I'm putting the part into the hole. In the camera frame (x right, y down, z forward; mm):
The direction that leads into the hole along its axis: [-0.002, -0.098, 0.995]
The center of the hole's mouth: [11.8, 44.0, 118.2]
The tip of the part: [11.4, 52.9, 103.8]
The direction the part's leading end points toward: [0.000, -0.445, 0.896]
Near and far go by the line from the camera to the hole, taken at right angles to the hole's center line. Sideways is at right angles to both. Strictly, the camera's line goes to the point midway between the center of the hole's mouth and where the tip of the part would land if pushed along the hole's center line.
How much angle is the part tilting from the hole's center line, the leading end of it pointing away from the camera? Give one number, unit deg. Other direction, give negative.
-20
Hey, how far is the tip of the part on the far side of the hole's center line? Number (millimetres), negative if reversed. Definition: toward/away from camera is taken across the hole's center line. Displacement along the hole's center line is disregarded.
+7
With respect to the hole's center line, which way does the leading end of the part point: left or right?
right
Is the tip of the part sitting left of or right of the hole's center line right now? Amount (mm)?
left, 2 mm
